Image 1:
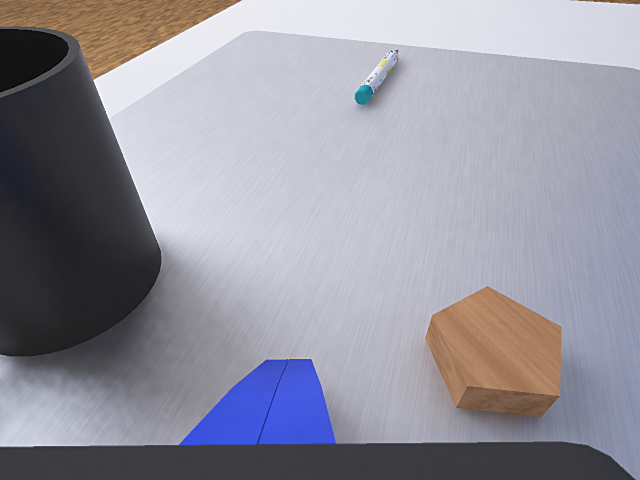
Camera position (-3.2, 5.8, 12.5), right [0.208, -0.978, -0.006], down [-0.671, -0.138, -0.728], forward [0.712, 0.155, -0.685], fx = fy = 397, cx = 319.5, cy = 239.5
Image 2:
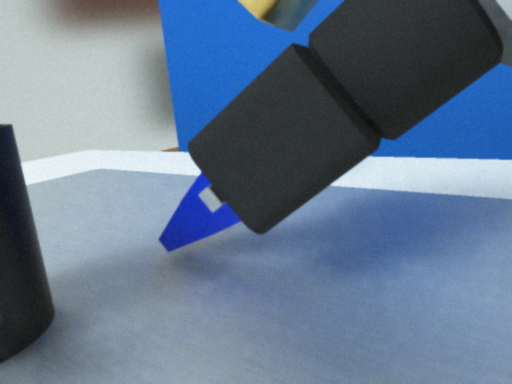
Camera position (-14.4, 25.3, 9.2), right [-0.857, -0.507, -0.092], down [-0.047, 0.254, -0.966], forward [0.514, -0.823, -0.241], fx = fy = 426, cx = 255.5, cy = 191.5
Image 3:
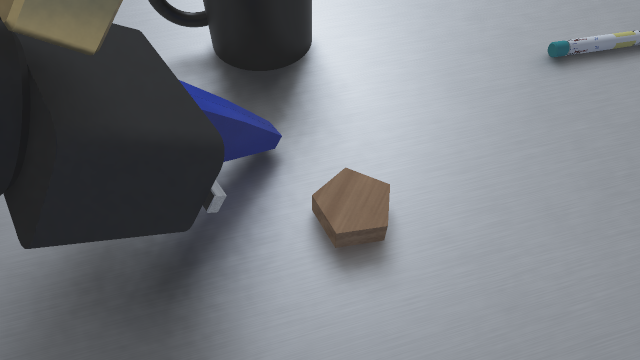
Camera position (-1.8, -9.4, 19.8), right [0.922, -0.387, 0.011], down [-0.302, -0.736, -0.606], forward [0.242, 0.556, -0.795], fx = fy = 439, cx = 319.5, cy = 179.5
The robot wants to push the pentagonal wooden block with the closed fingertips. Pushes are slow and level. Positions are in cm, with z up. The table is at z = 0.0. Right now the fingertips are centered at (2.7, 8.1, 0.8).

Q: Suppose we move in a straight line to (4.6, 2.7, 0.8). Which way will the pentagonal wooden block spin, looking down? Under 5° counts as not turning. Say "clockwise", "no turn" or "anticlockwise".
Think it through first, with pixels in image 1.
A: The push goes from (289, 371) to (462, 352).
In image 1, it goes mostly right.
The center of mass is at (493, 350).
The push's line passes through the center of mass.
Pushing right, through the center of mass, slides it with almost no turn.
Answer: no turn

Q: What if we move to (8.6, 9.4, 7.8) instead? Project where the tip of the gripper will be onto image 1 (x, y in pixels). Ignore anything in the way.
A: (283, 75)

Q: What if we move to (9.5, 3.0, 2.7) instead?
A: (459, 212)
